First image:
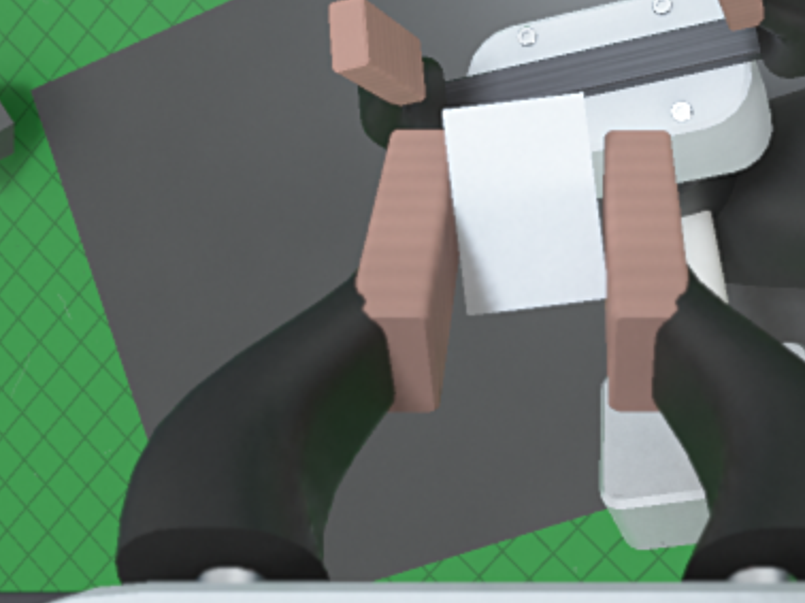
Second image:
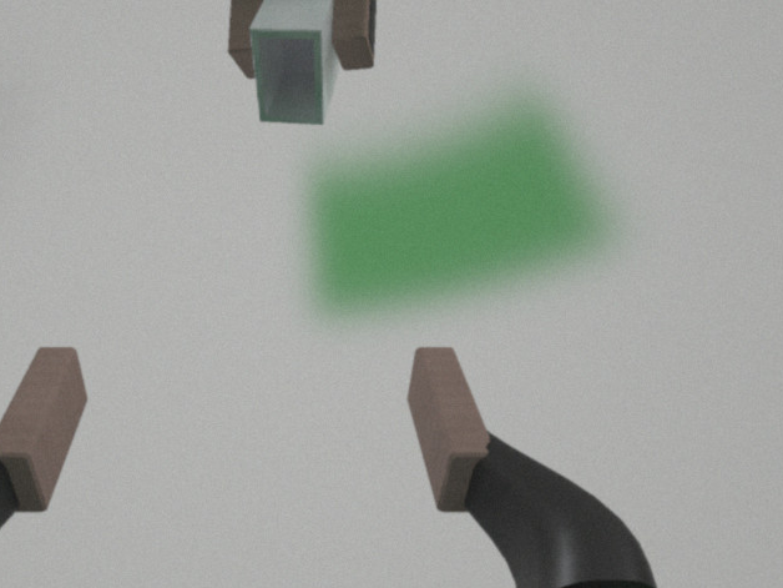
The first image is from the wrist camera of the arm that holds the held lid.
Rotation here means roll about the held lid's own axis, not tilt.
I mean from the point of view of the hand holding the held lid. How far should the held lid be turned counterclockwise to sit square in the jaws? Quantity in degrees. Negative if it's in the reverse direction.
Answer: -7.2
